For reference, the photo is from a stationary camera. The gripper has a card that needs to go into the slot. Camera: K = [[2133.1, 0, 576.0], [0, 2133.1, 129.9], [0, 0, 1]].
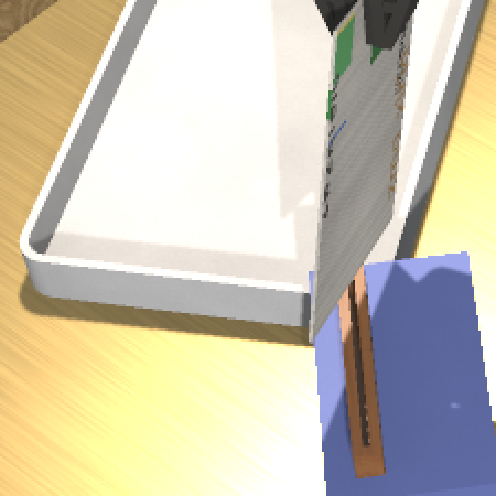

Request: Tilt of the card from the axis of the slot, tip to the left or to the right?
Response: Left
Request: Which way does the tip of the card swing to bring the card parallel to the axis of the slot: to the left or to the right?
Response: Right
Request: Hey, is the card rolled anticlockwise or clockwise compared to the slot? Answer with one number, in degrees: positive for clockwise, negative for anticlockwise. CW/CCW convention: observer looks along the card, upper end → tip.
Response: 25
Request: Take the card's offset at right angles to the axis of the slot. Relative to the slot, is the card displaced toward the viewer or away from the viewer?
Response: Away from the viewer
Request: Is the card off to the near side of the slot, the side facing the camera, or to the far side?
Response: far
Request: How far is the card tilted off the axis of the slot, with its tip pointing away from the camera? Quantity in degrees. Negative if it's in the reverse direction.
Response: -11
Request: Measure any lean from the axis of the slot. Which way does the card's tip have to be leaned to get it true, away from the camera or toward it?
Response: Away
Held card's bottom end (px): x=352, y=278
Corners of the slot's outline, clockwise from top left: x=346, y=269, x=353, y=268, x=370, y=443, x=362, y=444
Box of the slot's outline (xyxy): [346, 268, 370, 444]
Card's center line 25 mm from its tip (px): x=359, y=195
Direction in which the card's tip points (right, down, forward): [-0.13, 0.82, 0.56]
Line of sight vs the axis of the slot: 38°
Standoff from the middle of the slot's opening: 9 mm
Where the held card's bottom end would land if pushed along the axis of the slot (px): x=356, y=301
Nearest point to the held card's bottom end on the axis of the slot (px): x=353, y=330
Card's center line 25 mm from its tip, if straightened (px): x=341, y=210
